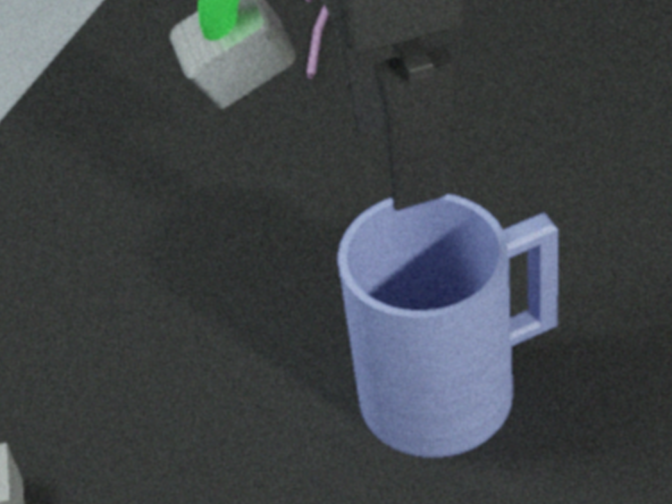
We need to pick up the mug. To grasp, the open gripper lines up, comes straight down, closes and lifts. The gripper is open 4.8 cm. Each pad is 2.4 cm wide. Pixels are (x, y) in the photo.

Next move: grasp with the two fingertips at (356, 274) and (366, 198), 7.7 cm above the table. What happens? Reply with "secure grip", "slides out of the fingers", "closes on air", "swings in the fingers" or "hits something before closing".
hits something before closing
